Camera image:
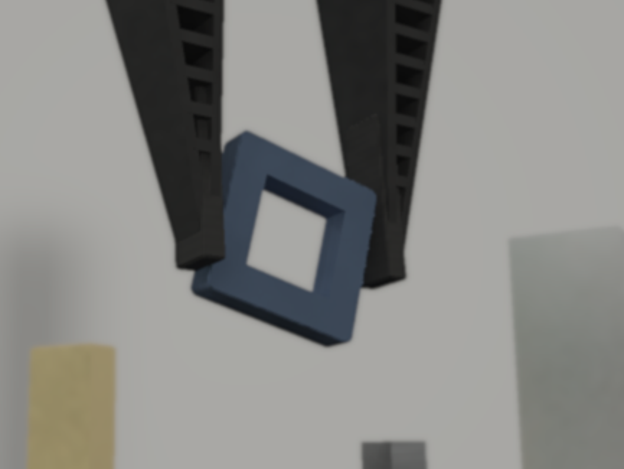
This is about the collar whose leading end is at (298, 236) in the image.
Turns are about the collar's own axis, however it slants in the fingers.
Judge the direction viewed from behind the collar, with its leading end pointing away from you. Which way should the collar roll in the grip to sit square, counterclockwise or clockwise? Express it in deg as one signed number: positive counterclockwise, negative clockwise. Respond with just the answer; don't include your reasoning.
-16
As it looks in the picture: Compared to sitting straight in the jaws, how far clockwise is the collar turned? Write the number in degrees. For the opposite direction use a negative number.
16
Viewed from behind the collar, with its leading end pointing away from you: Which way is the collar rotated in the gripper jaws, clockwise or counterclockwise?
Counterclockwise
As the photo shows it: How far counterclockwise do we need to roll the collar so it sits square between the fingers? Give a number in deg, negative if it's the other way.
16
